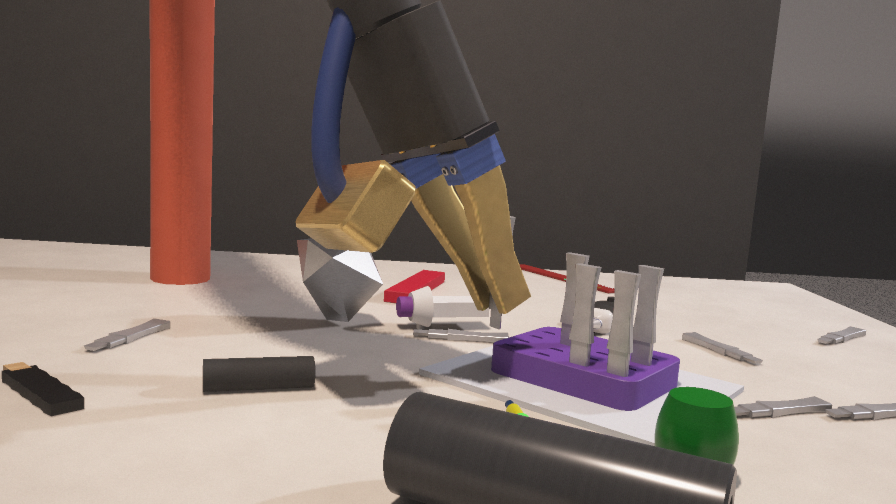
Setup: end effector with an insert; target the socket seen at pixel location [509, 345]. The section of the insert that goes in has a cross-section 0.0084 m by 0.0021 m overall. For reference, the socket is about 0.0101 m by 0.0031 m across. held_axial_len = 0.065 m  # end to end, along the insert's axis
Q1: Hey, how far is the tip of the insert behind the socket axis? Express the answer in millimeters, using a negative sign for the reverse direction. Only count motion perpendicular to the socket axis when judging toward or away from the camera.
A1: -4.2
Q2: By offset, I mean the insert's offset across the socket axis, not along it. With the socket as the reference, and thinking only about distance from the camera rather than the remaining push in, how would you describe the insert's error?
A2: Closer to the camera than the target
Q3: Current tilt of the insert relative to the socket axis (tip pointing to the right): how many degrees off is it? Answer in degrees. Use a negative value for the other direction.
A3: 0
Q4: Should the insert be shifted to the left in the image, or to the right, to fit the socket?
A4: It should be shifted to the right.
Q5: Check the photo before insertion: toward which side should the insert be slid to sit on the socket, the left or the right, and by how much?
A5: The right, 8.8 mm
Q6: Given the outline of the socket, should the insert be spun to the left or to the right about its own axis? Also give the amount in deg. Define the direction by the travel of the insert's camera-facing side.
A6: Unclear from this view: somewhere between 4 degrees right and 36 degrees right. I'd look again from closer, or from another side.
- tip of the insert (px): (495, 327)
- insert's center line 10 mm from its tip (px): (497, 310)
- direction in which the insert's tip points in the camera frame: [-0.07, 0.99, 0.16]
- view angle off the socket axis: 74 degrees
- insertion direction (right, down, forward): [-0.07, 0.99, 0.16]
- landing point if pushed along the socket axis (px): (494, 345)
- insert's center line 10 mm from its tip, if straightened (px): (497, 310)
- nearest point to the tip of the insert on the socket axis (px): (511, 327)
